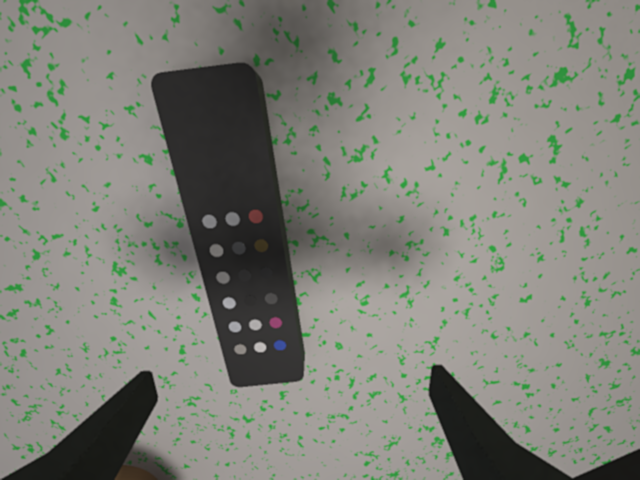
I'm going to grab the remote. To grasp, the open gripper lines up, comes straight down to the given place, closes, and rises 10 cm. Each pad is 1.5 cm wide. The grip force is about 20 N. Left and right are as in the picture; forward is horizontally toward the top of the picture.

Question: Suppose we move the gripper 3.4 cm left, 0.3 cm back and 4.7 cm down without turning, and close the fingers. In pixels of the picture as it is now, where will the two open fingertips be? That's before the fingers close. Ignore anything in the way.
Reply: [137, 319] and [332, 315]

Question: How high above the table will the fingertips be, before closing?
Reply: 3.1 cm

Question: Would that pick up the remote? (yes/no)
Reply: no

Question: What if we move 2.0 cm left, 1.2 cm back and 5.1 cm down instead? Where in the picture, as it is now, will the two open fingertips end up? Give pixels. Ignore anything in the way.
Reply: [170, 328] and [357, 325]

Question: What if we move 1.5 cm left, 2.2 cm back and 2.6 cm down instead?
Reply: [159, 378] and [373, 374]

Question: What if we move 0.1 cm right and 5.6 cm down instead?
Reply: [209, 304] and [394, 300]
